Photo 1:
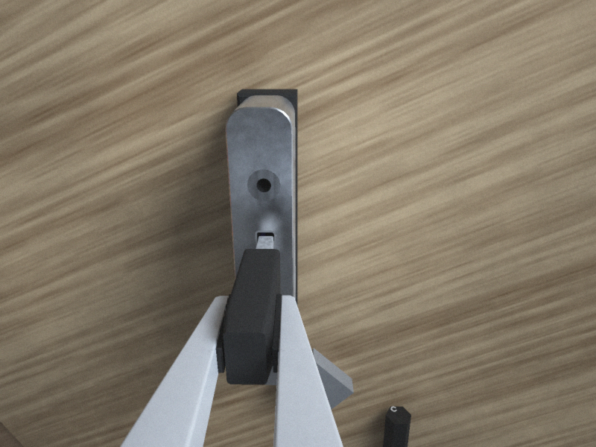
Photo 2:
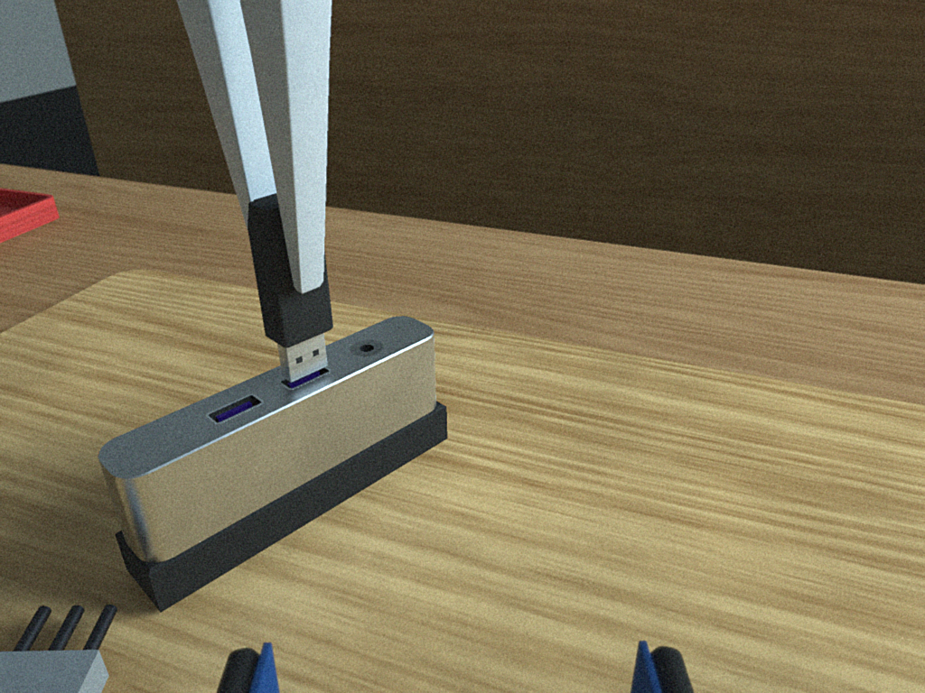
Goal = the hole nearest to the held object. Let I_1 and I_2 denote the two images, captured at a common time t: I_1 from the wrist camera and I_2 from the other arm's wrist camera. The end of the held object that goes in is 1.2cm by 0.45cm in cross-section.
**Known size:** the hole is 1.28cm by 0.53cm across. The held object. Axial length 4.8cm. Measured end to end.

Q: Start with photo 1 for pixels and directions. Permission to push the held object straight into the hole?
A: Yes. It's lined up and straight, so push it straight in.
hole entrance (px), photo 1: (265, 250)
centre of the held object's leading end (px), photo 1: (266, 253)
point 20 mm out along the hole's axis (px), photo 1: (259, 284)
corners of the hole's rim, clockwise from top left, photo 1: (256, 232), (273, 232), (274, 268), (258, 268)
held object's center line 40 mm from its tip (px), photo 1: (250, 334)
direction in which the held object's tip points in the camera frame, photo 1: [0.02, -0.39, 0.92]
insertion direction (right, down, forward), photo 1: [0.02, -0.39, 0.92]
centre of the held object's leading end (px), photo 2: (305, 371)
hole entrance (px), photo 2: (305, 376)
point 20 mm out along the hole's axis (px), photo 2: (296, 311)
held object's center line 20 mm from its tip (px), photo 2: (296, 305)
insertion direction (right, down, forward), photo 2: [0.01, 0.87, 0.50]
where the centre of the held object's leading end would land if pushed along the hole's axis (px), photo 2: (306, 377)
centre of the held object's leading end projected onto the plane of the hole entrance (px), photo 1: (267, 251)
